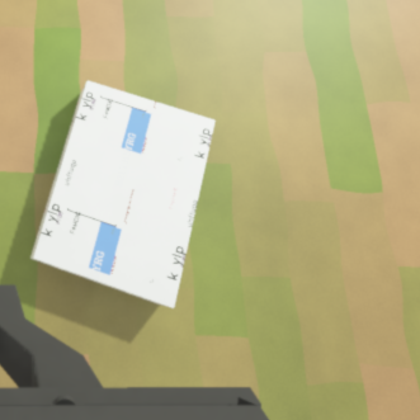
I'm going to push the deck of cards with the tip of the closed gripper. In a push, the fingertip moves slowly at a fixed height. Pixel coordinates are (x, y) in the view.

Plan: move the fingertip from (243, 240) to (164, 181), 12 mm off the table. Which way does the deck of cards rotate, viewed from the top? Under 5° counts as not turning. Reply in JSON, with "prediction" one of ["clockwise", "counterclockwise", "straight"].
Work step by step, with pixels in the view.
In the view, it goes mostly left.
The center of mass is at (122, 189).
The push's line passes above the center of mass.
Pushing left, above the center of mass, turns it counterclockwise.
Answer: {"prediction": "counterclockwise"}
